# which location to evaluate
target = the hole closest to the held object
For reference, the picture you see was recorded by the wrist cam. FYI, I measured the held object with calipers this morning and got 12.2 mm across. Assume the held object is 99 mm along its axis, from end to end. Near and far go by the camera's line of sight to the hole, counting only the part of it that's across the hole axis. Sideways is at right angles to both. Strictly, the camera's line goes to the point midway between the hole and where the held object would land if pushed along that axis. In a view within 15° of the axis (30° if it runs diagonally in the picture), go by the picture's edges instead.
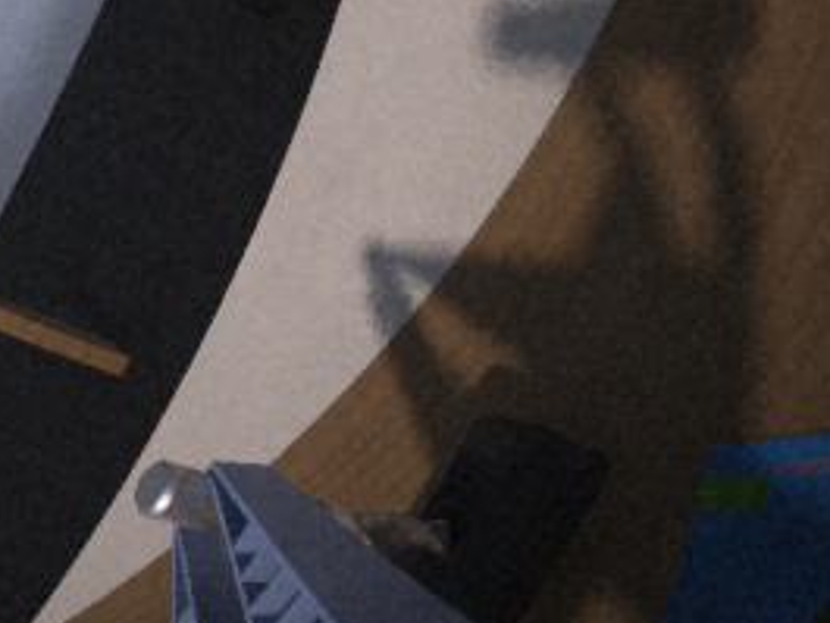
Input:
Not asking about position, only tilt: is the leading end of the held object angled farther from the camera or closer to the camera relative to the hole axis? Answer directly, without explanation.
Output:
farther
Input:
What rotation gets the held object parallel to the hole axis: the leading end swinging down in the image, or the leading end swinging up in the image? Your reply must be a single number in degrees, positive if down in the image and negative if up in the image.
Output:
-1.4
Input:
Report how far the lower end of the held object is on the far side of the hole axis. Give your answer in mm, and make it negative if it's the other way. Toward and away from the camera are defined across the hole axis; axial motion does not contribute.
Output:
-4.0
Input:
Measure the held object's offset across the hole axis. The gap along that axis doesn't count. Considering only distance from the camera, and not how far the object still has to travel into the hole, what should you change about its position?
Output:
Move it farther from the camera
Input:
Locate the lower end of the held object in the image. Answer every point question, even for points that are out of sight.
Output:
(443, 538)
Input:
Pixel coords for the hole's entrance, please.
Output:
(450, 529)
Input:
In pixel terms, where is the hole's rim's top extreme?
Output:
(454, 508)
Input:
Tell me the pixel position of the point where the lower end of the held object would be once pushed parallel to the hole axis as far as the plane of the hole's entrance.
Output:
(459, 539)
